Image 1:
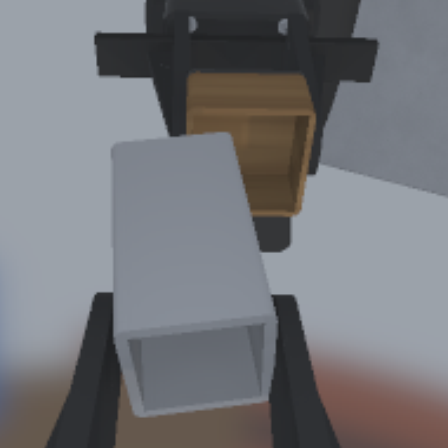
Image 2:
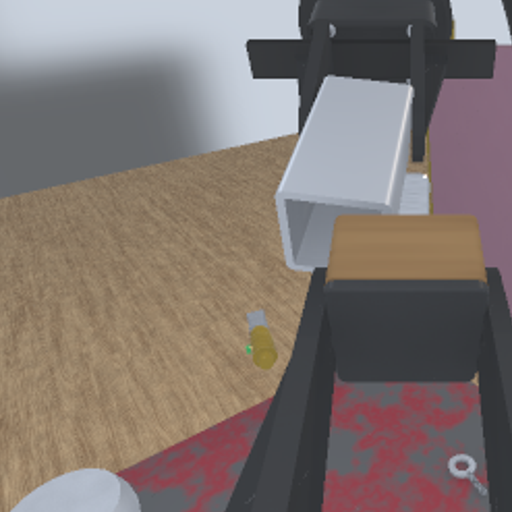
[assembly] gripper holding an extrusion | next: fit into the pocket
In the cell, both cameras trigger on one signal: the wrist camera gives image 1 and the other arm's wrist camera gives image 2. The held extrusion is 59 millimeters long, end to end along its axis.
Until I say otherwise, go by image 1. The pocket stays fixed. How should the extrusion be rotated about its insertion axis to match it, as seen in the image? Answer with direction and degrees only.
clockwise 4 degrees

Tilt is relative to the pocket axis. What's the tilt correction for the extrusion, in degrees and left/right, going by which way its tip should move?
6° right

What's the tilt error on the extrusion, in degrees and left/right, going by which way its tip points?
6° left

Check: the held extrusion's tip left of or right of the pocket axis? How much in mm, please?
left, 19 mm

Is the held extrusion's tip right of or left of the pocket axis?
left

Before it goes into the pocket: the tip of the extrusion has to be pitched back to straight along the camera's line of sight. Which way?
Away from the lens

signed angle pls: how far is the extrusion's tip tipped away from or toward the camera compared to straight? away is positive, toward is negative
-4°

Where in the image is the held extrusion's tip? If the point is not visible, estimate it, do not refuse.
(176, 186)

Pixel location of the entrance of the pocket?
(247, 166)

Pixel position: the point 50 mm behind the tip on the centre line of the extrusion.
(195, 334)

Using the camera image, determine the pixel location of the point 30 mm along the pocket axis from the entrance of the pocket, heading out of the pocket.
(254, 233)

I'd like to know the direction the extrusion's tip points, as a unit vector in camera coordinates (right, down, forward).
[-0.12, -0.75, 0.65]

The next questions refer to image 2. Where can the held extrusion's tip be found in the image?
(334, 239)

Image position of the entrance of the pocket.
(406, 266)

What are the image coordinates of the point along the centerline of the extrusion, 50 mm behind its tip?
(364, 135)

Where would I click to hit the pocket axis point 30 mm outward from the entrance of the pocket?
(406, 196)

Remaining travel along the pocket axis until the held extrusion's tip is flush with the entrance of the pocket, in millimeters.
11 mm

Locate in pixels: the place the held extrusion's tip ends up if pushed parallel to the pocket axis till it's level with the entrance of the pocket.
(330, 268)

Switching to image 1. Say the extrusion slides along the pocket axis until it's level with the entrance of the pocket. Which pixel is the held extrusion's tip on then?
(177, 163)

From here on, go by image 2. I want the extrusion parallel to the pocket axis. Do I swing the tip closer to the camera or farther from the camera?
closer

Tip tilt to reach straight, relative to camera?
4° toward the camera.
